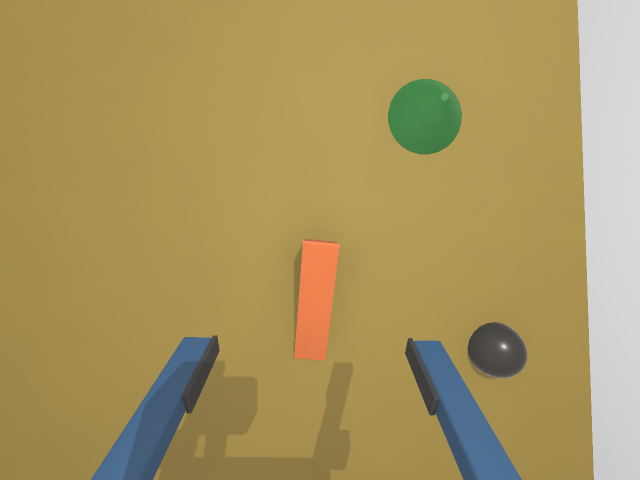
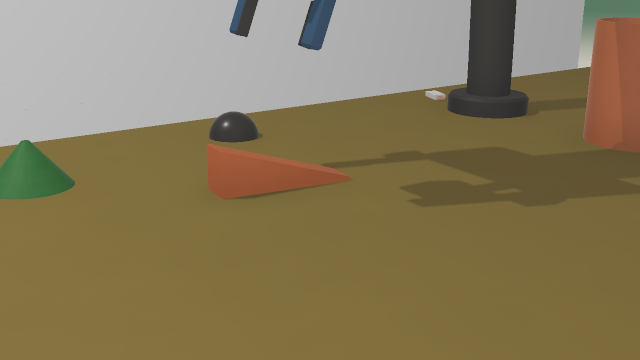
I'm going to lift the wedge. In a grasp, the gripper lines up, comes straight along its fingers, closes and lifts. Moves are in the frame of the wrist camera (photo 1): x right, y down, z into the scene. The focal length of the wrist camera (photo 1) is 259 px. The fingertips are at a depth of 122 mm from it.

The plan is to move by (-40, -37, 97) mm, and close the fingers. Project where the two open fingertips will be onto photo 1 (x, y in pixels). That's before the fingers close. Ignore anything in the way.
(216, 252) and (320, 254)

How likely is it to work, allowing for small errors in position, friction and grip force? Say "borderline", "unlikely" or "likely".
unlikely

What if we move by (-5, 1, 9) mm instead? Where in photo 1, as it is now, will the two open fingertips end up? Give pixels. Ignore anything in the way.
(216, 338) and (390, 340)

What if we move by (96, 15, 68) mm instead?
(387, 326) and (506, 328)
